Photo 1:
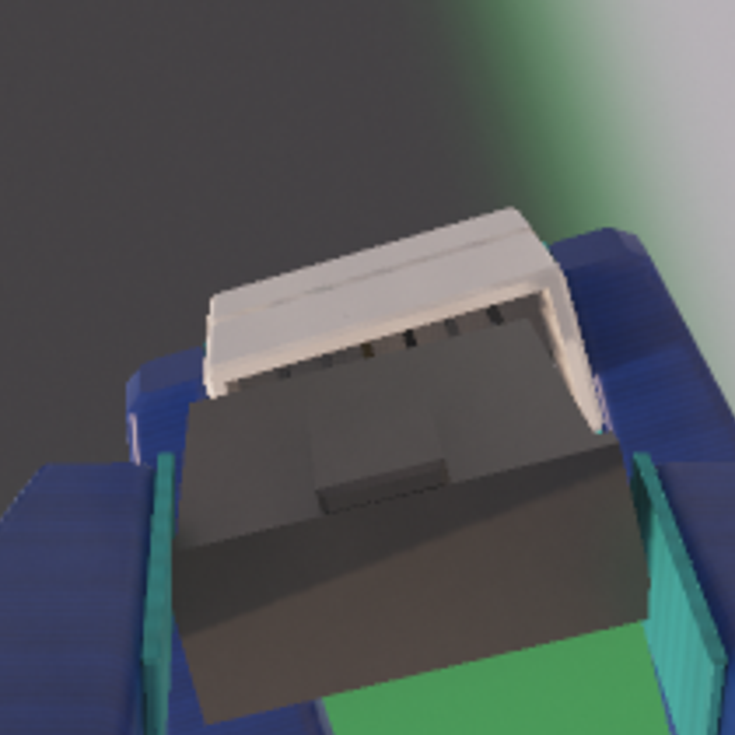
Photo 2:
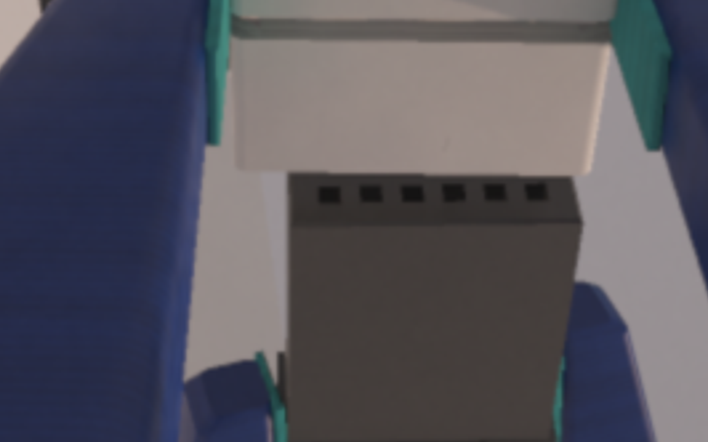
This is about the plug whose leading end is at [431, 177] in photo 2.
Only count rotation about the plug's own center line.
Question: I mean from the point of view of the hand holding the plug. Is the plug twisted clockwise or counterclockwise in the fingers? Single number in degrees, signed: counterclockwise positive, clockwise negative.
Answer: +14.5
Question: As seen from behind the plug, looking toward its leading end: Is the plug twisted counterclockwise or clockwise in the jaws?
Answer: Counterclockwise
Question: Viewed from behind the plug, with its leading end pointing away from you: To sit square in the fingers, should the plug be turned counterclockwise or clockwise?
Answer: Clockwise
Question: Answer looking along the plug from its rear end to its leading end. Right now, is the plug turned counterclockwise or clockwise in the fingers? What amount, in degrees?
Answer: 14.5° counterclockwise
